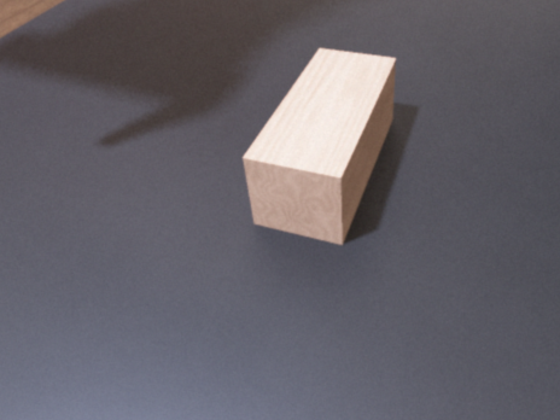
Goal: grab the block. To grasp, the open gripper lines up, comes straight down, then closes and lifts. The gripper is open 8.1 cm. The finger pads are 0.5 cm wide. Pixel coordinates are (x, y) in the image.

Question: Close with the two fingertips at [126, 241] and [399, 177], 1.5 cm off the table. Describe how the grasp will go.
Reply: It slips out as the fingers close.
